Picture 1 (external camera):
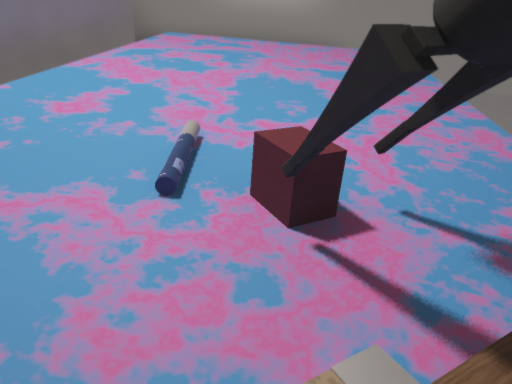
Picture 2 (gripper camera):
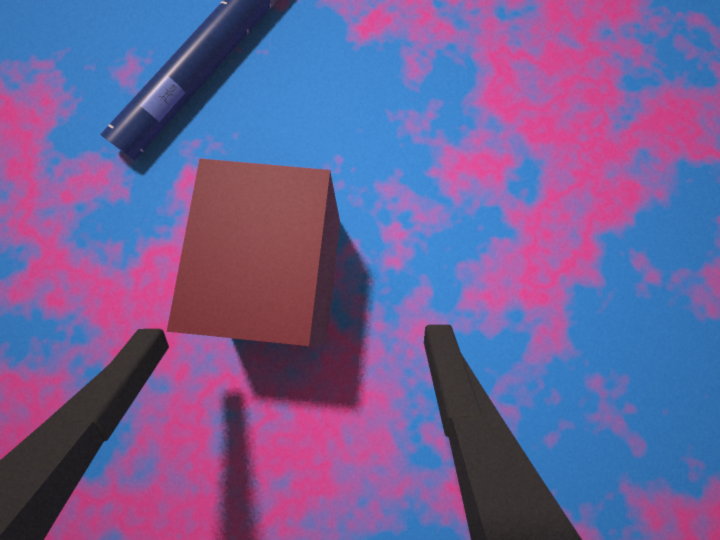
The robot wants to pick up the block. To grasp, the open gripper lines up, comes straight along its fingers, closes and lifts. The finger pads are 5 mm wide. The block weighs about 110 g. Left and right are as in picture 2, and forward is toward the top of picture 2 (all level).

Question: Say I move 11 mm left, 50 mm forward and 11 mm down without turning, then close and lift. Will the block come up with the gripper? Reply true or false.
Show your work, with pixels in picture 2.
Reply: Open fingertips: (164, 197) and (383, 193)
Their height above the table: 34 mm
Way in: clear.
The fingers overlap it by 25 mm from their tips.
Width at the pads: 43 mm
Once gripped, the pads press on it about 5° from head-on.
Weight: about 110 g
Center of mass: (272, 264)
The pads can hold that.
Answer: true

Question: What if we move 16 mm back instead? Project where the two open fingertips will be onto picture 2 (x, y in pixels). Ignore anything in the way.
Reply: (161, 393) and (425, 389)
